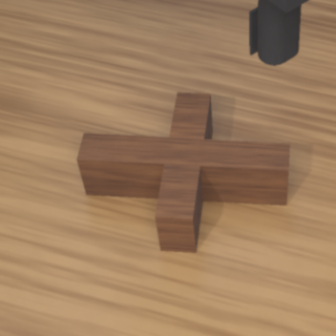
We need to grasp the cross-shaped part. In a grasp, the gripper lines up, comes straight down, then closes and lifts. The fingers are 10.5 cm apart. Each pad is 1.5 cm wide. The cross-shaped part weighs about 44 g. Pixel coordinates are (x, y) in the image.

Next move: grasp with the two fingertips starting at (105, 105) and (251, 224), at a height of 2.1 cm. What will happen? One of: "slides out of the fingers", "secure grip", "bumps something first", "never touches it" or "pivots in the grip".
secure grip
